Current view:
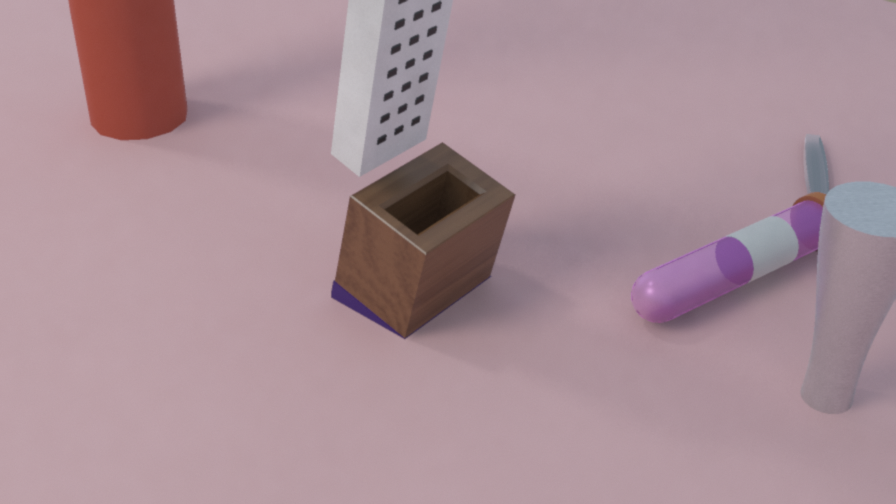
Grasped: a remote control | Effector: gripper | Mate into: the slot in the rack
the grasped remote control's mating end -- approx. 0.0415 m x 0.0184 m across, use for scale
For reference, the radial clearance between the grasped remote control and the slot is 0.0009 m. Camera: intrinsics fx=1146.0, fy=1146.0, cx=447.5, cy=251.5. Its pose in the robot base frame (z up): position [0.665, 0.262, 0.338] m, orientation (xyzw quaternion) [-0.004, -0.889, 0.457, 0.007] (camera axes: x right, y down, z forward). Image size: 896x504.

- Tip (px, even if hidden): (379,147)
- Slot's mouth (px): (433,198)
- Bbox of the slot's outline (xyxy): [384, 167, 480, 231]
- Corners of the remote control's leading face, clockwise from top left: (332,154), (397,119), (424,140), (359,176)
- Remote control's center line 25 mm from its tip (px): (385,104)
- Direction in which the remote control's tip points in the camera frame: [-0.16, 0.68, 0.72]
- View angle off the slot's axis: 49°
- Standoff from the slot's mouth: 12.8 mm
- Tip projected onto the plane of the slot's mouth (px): (375,168)
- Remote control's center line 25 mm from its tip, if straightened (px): (387,103)
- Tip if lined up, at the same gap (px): (438,177)
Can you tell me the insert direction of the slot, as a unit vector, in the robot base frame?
[0.18, -0.16, -0.97]
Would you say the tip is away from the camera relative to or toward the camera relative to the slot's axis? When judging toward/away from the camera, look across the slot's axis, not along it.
Away
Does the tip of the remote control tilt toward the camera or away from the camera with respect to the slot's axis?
Away
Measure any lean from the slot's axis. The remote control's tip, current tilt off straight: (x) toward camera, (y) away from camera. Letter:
y
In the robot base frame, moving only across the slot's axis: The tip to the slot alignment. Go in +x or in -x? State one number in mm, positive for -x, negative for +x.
26.6
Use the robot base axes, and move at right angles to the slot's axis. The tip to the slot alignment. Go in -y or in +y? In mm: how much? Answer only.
13.7 mm +y
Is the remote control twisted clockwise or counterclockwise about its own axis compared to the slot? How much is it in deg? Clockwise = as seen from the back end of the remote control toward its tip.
2° clockwise
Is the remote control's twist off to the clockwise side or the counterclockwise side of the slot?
clockwise
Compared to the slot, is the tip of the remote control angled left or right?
Right.
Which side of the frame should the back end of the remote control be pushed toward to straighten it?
Right
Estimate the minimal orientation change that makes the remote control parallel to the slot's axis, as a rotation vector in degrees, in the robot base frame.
[2, -2, 1]
